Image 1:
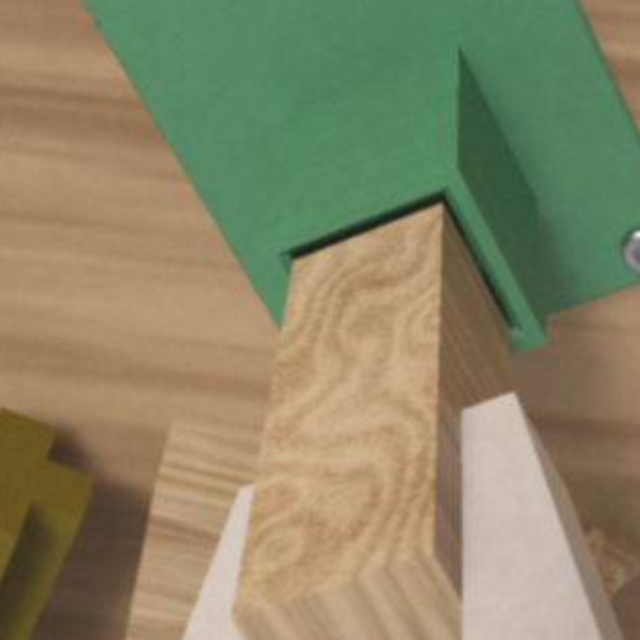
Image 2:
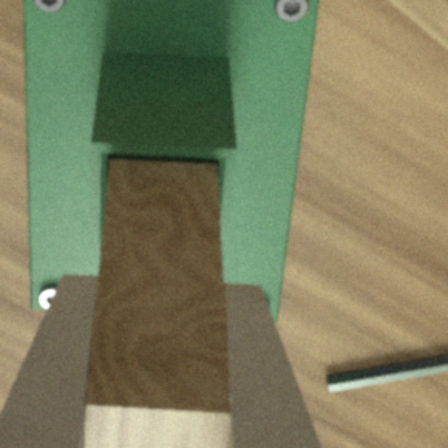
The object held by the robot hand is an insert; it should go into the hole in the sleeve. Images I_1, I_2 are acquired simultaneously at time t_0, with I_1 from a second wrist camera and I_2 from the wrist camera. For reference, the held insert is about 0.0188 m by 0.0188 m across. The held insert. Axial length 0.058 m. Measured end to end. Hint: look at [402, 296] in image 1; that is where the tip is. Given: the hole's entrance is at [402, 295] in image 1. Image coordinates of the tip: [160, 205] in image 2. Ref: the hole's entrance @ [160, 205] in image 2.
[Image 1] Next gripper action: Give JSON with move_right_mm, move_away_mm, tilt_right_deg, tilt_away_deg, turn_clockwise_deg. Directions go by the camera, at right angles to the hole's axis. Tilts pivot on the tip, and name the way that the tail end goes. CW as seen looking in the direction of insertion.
{"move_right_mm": 0.0, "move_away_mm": -0.1, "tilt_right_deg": 0, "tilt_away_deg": 0, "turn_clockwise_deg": 0}
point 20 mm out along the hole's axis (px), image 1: [395, 398]
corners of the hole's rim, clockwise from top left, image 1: [287, 258], [444, 196], [515, 332], [362, 387]
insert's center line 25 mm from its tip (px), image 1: [393, 429]
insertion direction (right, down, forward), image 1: [0.09, -0.48, 0.88]
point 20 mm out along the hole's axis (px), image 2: [159, 277]
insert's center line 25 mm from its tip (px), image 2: [158, 297]
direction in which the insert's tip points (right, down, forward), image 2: [0.07, -0.51, 0.86]
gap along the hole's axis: 0 mm
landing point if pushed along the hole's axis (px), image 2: [160, 204]
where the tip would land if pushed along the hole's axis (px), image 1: [402, 295]
